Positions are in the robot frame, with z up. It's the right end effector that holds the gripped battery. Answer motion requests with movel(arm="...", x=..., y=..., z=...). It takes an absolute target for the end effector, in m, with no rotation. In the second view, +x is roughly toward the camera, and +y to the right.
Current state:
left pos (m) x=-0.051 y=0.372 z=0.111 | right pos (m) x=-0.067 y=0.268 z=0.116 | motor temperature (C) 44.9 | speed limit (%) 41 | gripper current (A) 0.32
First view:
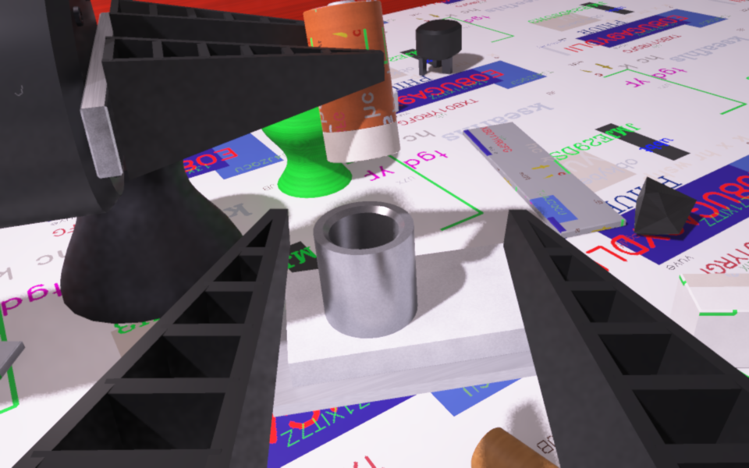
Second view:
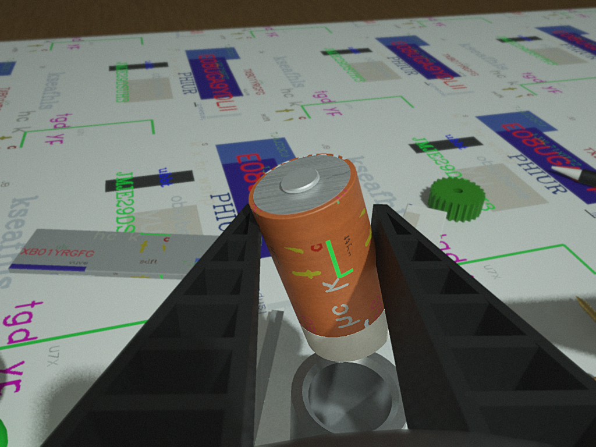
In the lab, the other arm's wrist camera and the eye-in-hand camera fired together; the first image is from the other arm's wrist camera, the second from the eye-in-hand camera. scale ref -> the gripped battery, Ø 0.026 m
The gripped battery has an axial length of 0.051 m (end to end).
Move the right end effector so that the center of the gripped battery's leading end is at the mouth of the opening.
movel(arm="right", x=-0.064, y=0.271, z=0.089)

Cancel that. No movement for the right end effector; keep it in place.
movel(arm="right", x=-0.067, y=0.268, z=0.116)
